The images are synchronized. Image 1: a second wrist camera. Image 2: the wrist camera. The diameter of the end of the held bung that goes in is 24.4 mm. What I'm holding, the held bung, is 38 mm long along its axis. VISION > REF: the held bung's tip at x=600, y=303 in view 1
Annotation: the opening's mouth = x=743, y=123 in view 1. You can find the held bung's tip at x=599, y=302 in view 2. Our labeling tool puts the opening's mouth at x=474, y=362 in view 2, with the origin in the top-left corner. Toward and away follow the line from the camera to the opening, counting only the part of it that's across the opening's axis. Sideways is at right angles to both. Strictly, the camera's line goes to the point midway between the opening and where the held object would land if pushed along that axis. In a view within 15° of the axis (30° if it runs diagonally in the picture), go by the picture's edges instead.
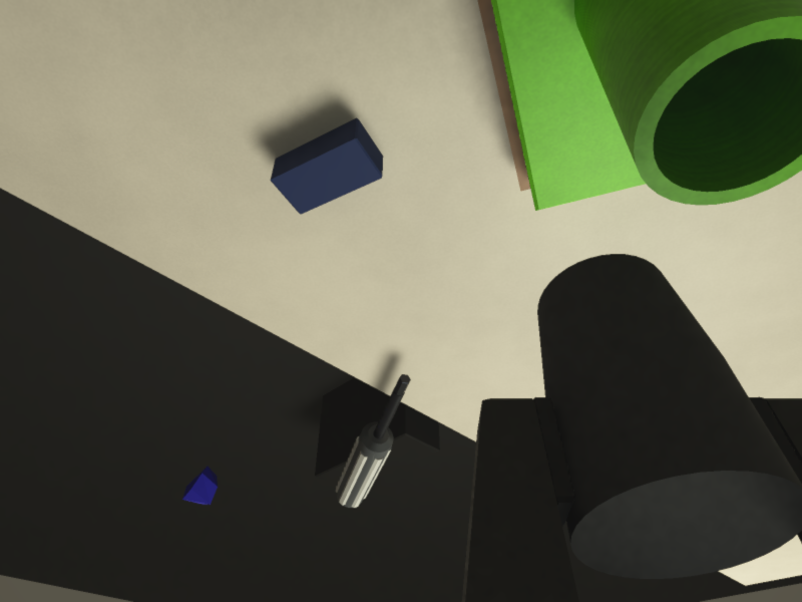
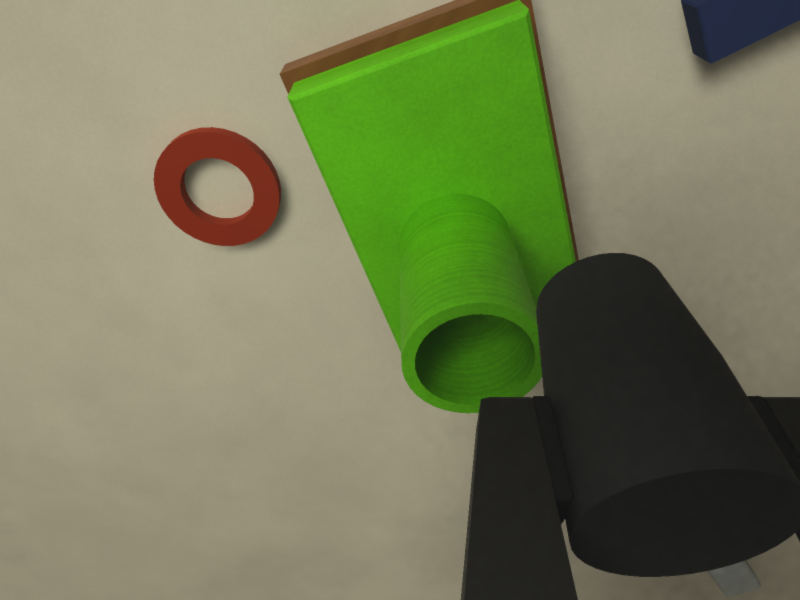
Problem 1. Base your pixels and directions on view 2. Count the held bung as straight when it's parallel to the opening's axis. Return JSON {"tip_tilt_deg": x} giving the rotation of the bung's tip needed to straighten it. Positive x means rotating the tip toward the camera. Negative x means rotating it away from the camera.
{"tip_tilt_deg": -6}
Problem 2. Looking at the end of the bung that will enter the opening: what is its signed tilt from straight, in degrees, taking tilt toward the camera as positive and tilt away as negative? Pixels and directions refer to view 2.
6°
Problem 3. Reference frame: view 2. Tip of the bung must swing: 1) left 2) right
1
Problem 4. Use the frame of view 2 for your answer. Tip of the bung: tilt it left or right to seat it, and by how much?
Left by 3°
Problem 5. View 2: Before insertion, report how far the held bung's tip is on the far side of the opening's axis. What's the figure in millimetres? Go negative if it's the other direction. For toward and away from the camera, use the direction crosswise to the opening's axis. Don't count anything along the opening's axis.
-17.2
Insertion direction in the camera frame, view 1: [0.01, -0.77, 0.64]
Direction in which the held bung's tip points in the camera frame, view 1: [0.00, -0.68, 0.73]
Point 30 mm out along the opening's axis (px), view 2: x=495, y=484
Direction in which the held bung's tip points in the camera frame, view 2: [0.00, -0.68, 0.73]
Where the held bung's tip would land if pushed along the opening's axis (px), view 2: x=578, y=259
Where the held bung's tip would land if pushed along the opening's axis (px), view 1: x=584, y=246
